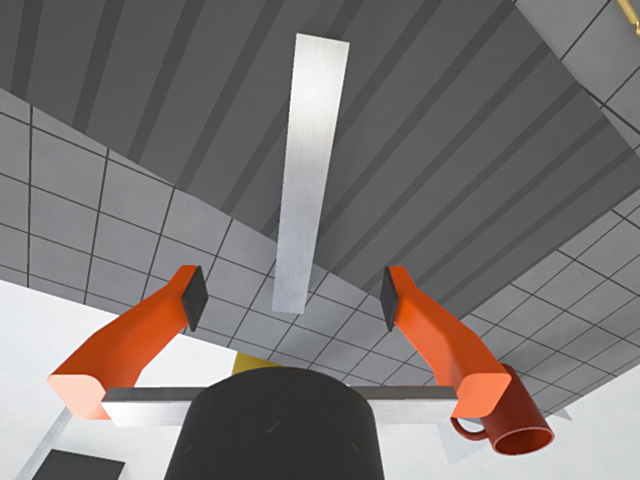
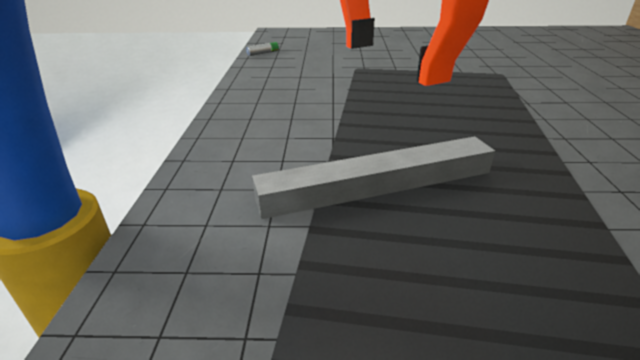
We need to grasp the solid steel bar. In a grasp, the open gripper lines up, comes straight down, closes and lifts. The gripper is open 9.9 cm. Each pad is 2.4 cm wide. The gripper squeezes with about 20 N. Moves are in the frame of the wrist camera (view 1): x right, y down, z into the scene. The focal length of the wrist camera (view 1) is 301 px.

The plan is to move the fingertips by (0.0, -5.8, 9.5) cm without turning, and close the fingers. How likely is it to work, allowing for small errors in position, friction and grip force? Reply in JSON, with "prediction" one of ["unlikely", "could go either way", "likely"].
{"prediction": "could go either way"}

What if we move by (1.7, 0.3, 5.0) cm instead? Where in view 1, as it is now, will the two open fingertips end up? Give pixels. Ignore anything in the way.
(255, 276) and (391, 277)

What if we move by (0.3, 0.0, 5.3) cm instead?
(237, 271) and (371, 272)

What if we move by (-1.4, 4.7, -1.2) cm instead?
(169, 376) and (359, 375)

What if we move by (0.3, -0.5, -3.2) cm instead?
(185, 279) and (403, 280)

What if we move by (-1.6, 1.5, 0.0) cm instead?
(176, 308) and (353, 308)

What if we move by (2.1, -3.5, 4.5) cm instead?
(259, 223) and (398, 224)

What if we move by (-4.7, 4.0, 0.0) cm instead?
(120, 353) and (298, 353)

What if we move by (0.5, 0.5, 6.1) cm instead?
(243, 277) and (372, 278)
